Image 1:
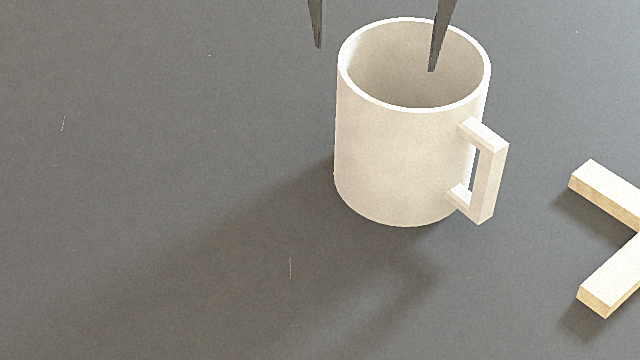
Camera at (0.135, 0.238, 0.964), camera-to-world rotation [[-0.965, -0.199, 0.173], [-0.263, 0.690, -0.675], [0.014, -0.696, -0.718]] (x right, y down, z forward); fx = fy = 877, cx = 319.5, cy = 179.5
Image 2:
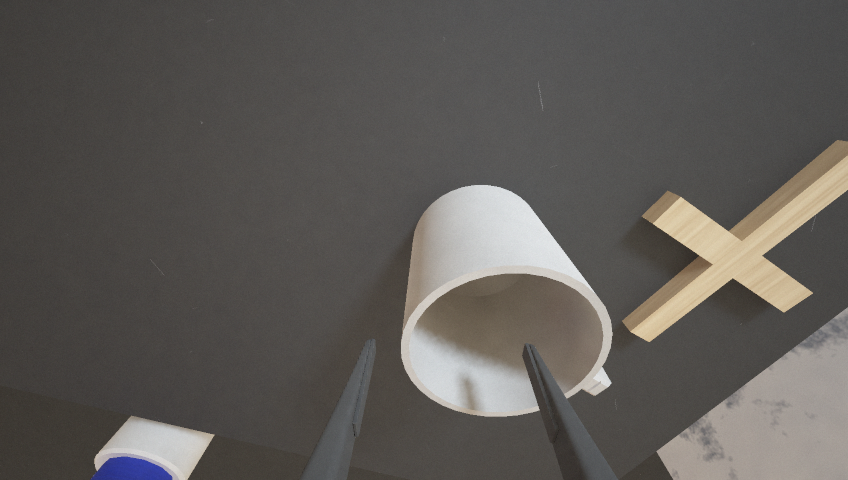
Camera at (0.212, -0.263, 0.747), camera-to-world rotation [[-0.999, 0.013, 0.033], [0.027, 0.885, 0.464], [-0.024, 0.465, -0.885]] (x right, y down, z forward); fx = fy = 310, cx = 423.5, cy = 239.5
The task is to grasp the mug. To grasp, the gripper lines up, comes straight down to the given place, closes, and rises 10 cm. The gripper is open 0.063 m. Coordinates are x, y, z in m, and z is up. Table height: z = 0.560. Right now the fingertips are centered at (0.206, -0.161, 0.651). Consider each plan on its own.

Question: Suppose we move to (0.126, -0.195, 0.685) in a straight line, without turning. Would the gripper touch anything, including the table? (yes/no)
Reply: no

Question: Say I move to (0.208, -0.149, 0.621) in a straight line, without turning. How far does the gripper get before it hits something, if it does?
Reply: All the way

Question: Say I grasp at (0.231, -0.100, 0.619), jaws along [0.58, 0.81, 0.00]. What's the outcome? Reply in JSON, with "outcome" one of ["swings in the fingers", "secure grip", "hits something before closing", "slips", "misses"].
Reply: {"outcome": "hits something before closing"}

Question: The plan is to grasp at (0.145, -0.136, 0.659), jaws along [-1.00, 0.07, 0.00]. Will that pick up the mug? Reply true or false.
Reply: false

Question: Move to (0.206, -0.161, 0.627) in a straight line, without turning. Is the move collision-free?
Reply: Yes

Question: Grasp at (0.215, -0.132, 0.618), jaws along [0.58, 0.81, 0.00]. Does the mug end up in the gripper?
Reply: Yes.

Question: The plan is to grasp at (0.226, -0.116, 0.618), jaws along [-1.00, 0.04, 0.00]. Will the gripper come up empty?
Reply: Yes

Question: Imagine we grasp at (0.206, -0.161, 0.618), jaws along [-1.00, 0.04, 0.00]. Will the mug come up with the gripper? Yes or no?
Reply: Yes

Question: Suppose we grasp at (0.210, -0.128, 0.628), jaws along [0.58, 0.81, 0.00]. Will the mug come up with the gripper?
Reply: Yes

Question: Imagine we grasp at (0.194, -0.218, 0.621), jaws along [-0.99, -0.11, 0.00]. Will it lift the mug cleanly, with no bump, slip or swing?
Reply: No
